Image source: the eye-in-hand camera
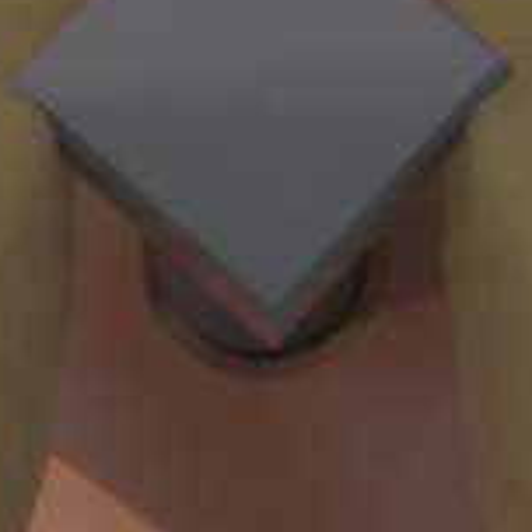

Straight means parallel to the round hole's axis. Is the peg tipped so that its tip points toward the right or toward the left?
Its tip points toward the left.

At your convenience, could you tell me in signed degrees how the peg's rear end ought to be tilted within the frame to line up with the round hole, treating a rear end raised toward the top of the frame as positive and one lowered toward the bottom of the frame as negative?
-6°

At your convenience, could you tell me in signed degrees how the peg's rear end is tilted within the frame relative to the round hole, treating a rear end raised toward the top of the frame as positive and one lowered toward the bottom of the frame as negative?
+6°
